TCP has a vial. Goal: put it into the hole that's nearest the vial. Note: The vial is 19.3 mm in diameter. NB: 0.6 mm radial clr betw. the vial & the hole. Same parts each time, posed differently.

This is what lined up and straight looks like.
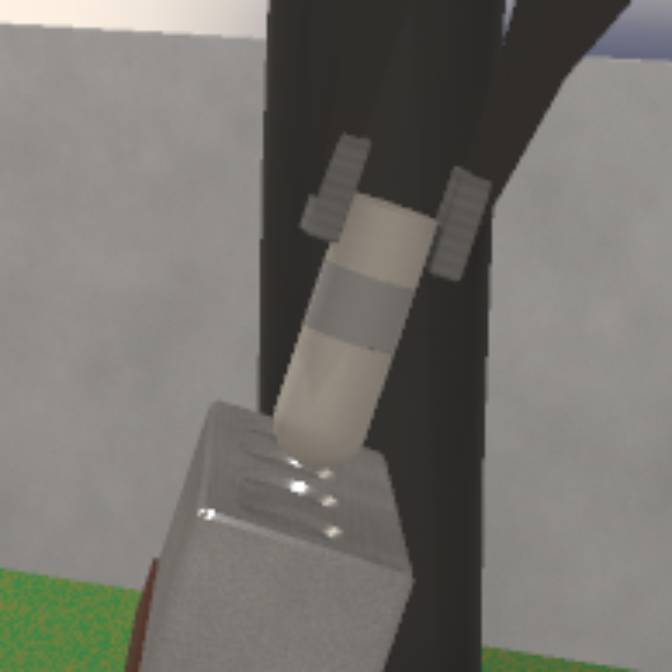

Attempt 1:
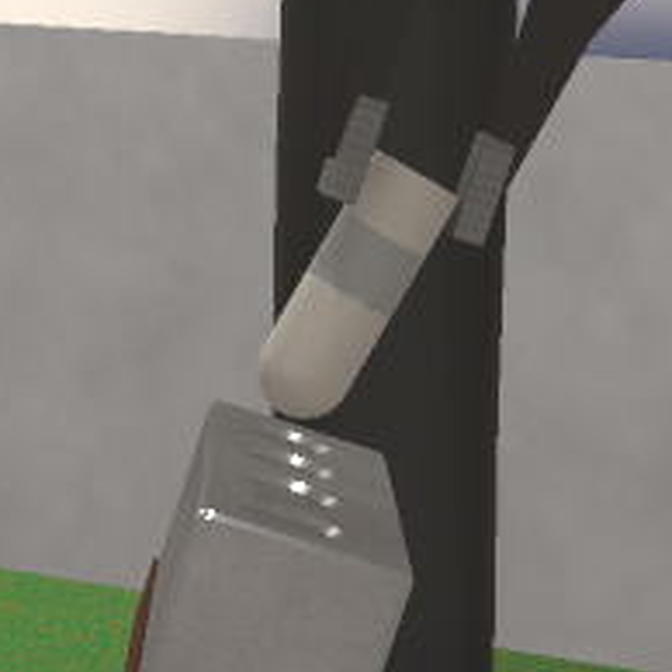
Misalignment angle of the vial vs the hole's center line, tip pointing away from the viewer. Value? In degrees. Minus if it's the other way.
-3

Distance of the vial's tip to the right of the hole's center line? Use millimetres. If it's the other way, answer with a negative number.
-8.3
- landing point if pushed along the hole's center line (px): [249, 505]
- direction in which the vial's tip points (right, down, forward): [-0.51, 0.85, 0.13]

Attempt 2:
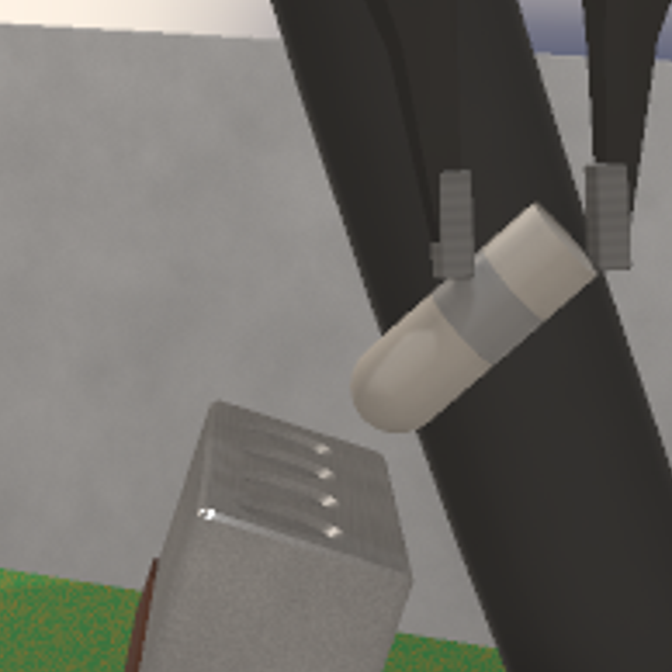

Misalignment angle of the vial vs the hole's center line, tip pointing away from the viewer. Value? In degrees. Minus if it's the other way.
5

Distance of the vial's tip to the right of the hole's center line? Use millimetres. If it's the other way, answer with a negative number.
7.9
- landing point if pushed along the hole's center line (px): [326, 525]
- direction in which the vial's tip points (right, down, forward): [-0.74, 0.63, 0.22]

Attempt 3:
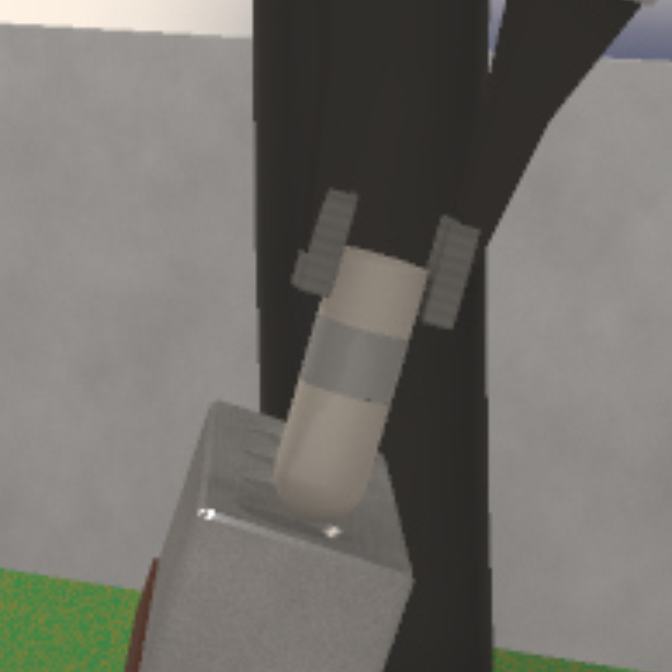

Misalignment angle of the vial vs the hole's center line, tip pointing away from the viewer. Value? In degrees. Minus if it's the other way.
0

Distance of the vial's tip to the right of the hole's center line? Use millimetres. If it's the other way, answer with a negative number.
3.9
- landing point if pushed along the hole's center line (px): [307, 522]
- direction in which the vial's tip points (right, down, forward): [-0.28, 0.94, 0.19]

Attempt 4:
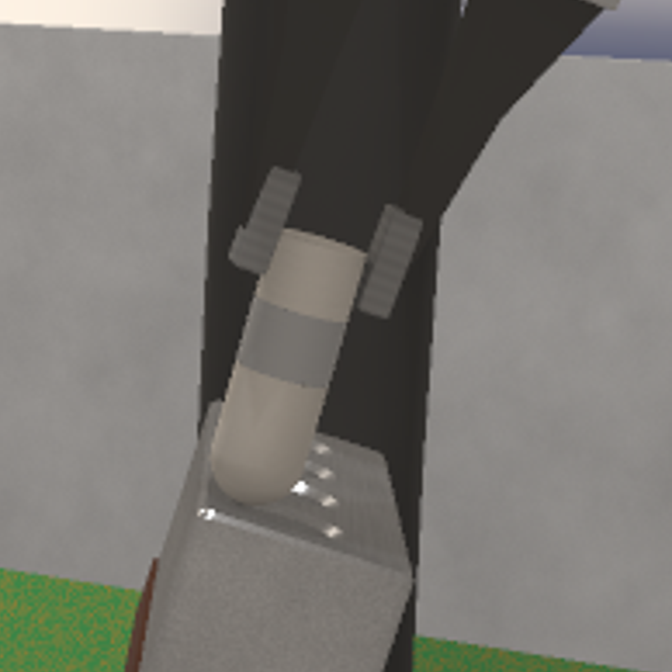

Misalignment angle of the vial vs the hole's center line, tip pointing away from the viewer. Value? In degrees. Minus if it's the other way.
0

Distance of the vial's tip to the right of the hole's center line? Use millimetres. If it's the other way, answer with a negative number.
-9.4
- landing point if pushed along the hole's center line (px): [244, 504]
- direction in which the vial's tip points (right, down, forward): [-0.29, 0.94, 0.20]

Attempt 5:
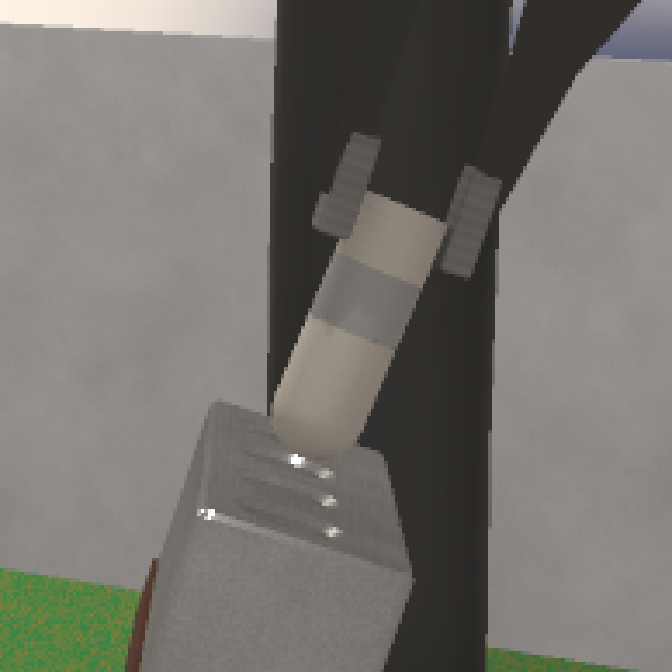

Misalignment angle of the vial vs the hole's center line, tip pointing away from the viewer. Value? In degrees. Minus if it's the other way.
-4

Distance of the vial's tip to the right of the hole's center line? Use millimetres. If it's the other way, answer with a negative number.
-1.7
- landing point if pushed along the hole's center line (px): [282, 510]
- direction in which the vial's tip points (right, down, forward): [-0.39, 0.91, 0.12]

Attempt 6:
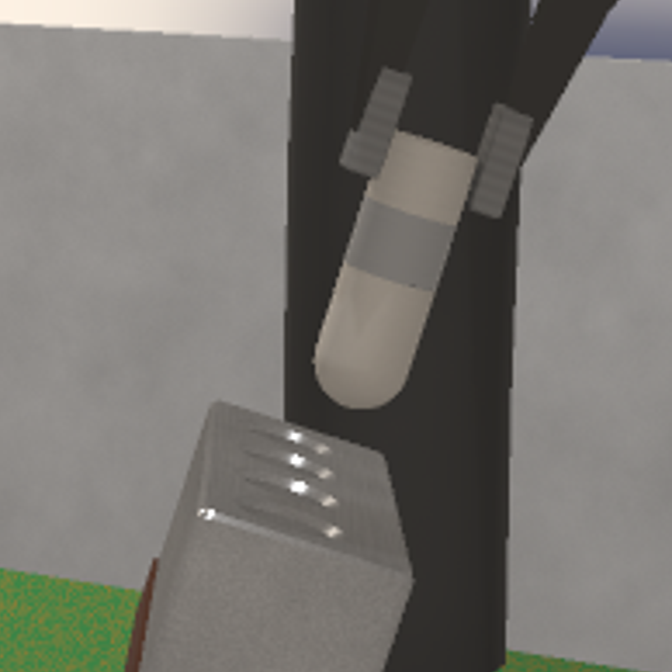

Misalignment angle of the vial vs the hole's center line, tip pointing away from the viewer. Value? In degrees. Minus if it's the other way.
0

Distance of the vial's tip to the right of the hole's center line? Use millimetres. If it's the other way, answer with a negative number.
4.1
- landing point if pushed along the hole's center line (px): [307, 525]
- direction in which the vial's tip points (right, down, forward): [-0.31, 0.93, 0.19]

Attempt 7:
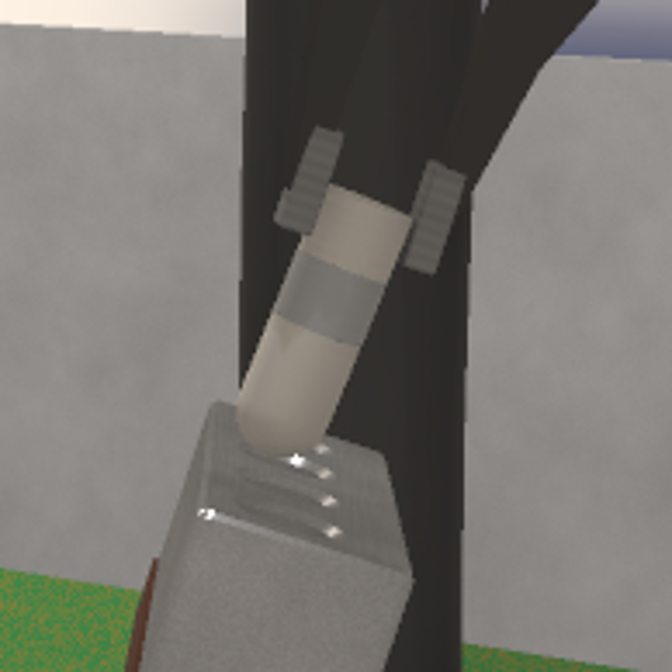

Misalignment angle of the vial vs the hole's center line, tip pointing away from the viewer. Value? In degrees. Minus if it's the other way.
-1

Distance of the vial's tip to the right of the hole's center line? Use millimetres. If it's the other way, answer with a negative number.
-8.5
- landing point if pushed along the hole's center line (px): [249, 503]
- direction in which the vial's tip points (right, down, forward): [-0.38, 0.91, 0.17]
